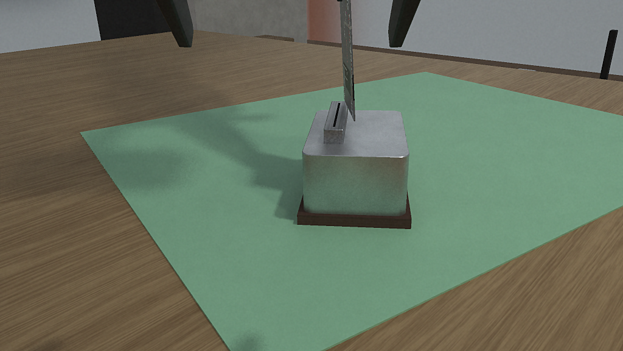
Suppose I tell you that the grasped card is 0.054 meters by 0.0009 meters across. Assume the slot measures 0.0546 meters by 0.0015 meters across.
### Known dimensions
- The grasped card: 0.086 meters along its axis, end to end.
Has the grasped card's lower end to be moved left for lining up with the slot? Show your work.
Tip at [349, 109], slot at [336, 114]
Gap along the axis ≈ 2.0 mm
Pushed straight in, it lands at [349, 112]
Its miss has a component of 12.5 px right
Scale that way ≈ 1.53 px/mm
Offset = 12.5 / 1.53 = 8.2 mm
Answer: Yes
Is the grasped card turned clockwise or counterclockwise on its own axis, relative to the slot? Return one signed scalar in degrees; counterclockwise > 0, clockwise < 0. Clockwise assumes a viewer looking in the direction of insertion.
9
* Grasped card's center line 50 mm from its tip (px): [346, 30]
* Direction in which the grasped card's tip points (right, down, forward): [0.07, 0.92, 0.38]
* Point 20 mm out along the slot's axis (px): [336, 83]
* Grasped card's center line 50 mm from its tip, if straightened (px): [350, 30]
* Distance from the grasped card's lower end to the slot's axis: 8.6 mm
